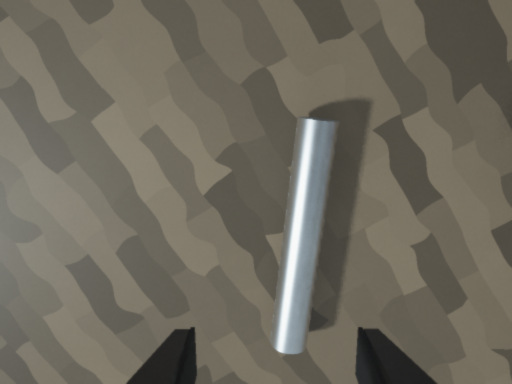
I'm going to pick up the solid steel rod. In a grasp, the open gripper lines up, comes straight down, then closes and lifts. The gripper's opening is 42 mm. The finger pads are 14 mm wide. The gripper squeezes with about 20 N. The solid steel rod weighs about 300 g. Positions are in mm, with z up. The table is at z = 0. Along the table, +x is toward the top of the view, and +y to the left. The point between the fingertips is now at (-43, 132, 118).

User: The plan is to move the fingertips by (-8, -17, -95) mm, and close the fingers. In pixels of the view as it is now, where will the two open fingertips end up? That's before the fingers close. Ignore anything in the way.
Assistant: (260, 246) and (347, 246)

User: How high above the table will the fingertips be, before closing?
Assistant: 23 mm

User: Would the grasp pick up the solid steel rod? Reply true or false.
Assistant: false

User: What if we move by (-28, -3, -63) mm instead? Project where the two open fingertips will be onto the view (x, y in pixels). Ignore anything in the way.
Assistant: (227, 319) and (327, 319)

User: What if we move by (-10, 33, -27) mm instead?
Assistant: (110, 326) and (237, 326)

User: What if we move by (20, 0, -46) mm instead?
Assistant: (213, 223) and (330, 222)

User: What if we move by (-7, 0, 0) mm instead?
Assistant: (197, 374) and (354, 374)
